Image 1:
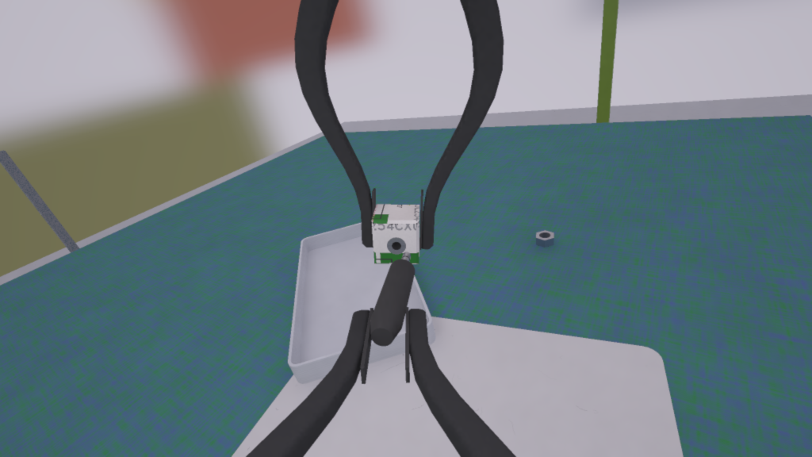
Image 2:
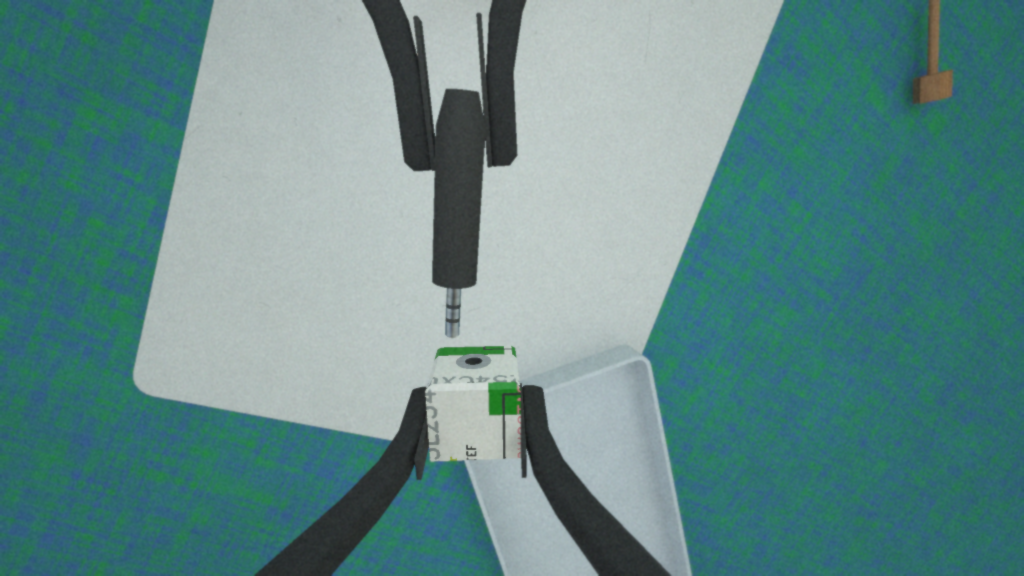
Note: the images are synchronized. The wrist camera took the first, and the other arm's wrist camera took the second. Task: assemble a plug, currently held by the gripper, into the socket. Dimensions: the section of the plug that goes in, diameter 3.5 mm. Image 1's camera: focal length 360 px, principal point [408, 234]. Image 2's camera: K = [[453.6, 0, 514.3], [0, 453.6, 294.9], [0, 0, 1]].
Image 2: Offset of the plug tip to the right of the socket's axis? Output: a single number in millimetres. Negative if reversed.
-5.0
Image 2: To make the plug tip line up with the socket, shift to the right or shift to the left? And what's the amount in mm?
right, 5.0 mm
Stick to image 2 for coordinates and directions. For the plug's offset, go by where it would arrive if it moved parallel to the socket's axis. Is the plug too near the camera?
No
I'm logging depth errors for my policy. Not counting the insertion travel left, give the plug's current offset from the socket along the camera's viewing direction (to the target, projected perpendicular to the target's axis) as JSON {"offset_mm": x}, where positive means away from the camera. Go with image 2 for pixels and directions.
{"offset_mm": 1.3}
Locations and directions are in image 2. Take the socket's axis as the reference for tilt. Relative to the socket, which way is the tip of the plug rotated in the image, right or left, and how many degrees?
Left, 5 degrees
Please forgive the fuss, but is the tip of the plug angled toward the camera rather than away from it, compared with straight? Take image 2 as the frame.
No
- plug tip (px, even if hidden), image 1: [407, 254]
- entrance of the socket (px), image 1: [396, 245]
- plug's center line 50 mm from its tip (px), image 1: [384, 327]
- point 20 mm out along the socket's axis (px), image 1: [392, 269]
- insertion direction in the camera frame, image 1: [0.04, -0.45, 0.89]
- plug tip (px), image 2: [452, 336]
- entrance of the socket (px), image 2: [473, 361]
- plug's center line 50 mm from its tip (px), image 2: [461, 114]
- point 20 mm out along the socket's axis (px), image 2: [470, 282]
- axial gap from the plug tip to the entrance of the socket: 6.4 mm
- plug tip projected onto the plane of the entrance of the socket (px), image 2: [453, 360]
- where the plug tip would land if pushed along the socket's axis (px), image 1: [407, 247]
